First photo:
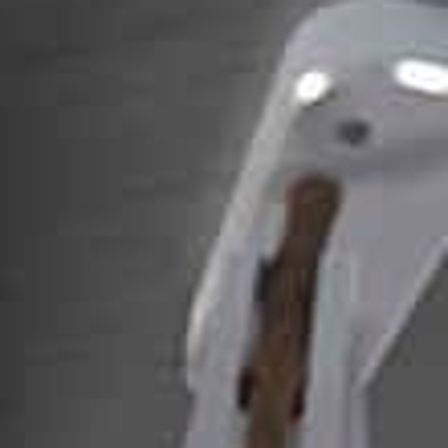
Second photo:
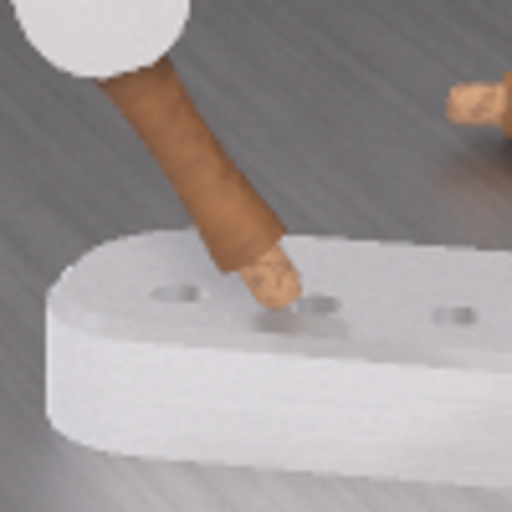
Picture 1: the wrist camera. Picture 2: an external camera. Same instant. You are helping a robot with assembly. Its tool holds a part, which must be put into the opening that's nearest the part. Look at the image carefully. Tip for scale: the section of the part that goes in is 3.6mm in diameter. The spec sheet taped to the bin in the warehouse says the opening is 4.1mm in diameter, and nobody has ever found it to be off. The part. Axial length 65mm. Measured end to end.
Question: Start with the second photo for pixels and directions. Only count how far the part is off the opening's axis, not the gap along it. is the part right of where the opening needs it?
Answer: no
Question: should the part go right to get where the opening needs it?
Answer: yes
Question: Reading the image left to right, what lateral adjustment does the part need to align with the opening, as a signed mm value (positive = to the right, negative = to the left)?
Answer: +2.1 mm
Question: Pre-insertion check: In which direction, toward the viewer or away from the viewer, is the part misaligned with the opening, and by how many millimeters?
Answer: Toward the viewer, 1.2 mm
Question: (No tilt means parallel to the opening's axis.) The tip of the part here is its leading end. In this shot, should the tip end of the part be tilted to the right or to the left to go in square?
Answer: It should be tilted to the left.
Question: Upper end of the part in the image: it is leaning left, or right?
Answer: left
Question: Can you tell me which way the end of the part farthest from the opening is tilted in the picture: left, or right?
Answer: Left
